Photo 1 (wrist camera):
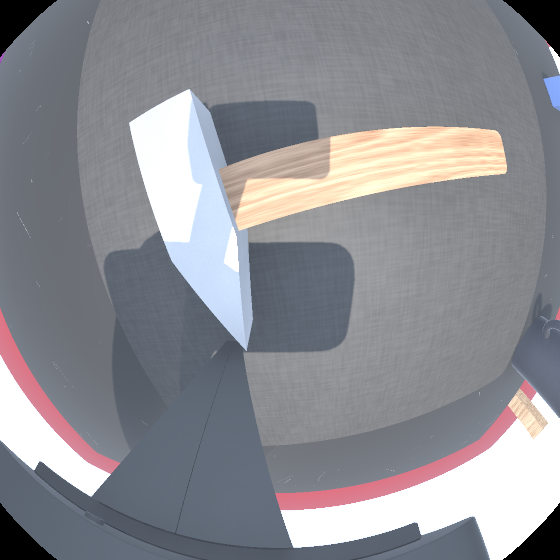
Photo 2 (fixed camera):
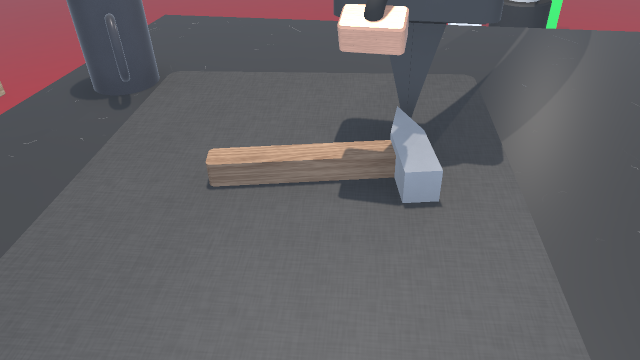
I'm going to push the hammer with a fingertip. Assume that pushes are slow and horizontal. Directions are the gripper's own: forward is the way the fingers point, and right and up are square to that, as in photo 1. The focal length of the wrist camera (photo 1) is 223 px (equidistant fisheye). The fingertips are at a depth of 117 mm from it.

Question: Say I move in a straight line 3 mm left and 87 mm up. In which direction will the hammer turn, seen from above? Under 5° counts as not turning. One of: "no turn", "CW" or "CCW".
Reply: CCW

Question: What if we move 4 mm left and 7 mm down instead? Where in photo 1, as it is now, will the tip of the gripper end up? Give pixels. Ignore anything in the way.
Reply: (230, 355)

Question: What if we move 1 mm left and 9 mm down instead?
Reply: (235, 358)
